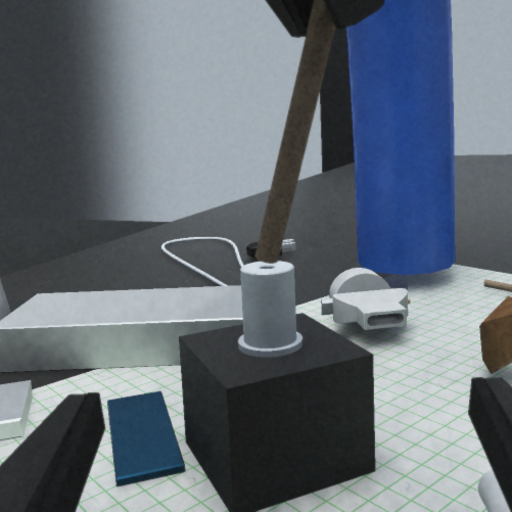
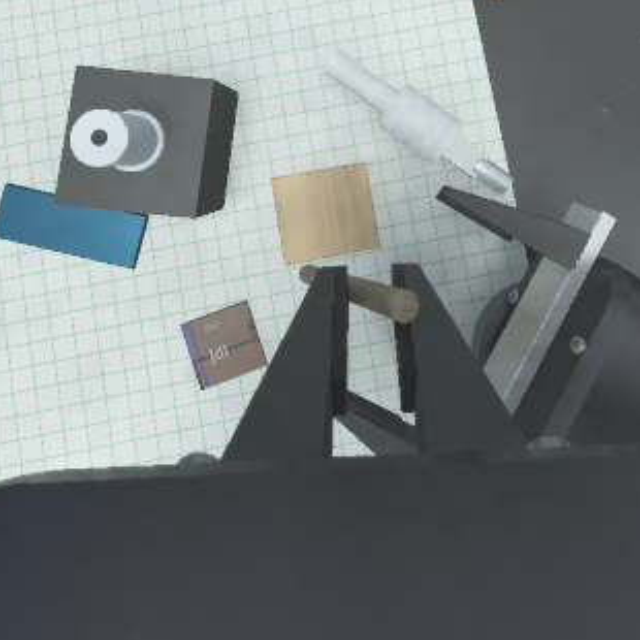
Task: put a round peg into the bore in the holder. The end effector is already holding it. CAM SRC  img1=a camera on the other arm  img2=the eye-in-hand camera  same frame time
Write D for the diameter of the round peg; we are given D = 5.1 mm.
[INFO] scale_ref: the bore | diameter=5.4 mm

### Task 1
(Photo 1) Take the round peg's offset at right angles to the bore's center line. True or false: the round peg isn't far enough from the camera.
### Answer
True
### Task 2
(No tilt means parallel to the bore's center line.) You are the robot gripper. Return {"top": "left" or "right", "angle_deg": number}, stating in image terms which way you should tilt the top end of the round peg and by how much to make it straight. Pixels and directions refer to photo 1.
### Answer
{"top": "left", "angle_deg": 14}
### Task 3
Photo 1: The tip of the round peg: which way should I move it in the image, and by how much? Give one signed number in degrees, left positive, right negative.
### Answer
-14°
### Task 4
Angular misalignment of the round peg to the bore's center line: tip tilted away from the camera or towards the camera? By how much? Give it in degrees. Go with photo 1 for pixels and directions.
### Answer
away, 13 degrees
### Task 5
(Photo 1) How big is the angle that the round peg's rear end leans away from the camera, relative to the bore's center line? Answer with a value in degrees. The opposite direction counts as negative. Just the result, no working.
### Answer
-13
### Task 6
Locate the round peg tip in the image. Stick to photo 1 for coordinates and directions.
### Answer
[266, 257]
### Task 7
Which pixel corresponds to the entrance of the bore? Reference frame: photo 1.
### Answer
[267, 266]
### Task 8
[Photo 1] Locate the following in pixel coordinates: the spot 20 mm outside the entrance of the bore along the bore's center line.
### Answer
[264, 209]
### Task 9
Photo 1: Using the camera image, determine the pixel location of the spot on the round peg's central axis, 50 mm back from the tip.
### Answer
[323, 20]
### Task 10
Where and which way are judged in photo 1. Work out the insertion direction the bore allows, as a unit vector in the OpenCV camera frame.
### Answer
[0.04, 0.99, 0.14]
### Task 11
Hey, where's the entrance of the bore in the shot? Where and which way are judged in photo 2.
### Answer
[98, 137]
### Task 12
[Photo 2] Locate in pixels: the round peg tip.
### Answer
[308, 274]
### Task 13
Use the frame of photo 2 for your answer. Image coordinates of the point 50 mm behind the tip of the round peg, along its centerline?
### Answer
[362, 292]
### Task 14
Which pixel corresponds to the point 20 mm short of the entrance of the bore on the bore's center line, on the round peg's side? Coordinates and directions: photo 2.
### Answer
[65, 134]
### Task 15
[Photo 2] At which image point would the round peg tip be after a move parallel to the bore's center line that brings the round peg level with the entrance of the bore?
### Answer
[314, 260]
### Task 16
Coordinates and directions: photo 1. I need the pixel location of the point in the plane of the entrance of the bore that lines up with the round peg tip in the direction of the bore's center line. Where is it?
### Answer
[270, 353]
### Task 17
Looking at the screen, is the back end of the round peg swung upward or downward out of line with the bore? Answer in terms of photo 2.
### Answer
upward
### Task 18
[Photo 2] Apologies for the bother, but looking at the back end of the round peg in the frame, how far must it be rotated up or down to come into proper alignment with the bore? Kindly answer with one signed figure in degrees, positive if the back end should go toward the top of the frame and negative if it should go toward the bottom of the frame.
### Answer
-2°
